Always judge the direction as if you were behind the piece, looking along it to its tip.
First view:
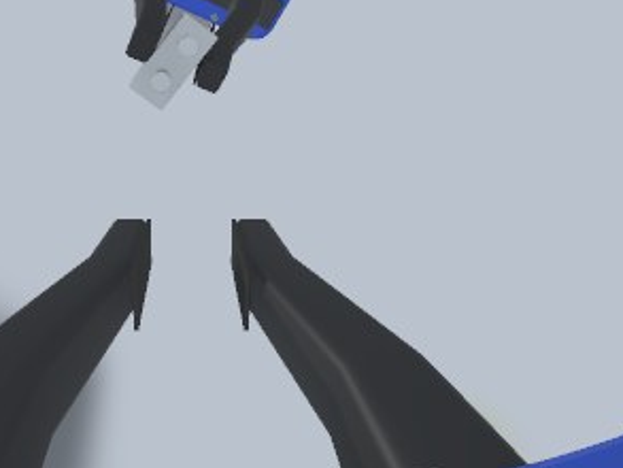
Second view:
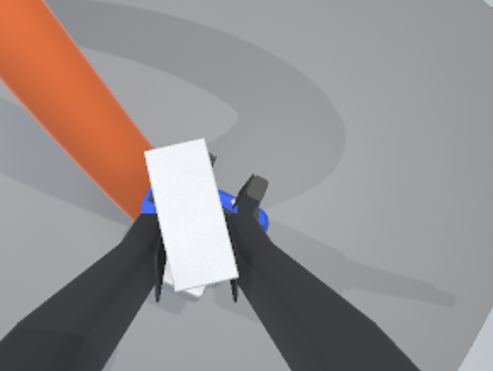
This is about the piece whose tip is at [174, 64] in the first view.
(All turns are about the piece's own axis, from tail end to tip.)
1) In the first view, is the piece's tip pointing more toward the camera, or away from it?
Toward

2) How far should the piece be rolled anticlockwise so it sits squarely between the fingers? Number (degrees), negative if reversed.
-13
